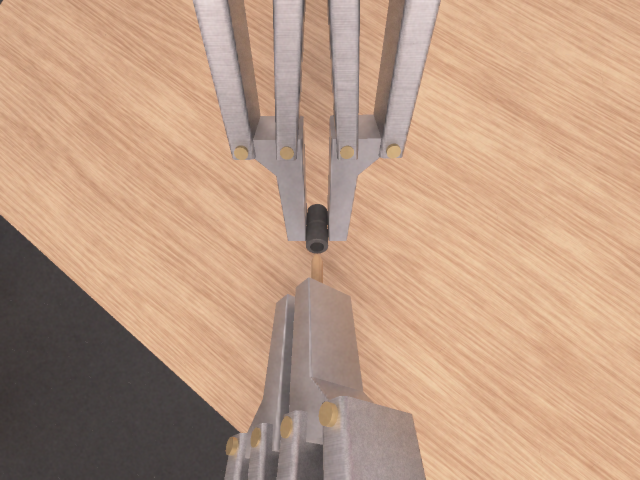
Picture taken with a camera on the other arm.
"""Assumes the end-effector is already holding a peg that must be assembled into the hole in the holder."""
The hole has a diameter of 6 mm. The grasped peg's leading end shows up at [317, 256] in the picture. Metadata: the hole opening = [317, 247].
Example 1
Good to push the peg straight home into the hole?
Yes. It's lined up and straight, so guide it straight in.
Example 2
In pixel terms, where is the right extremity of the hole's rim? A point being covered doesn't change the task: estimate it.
[324, 247]
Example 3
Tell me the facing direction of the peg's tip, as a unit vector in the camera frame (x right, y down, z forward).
[0.02, -0.73, 0.69]
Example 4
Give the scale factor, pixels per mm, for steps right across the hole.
2.4
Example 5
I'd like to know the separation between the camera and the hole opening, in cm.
13.2 cm
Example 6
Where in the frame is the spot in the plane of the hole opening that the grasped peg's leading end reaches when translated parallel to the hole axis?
[317, 247]
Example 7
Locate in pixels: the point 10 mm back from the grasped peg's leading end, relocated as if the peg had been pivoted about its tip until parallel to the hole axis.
[316, 276]
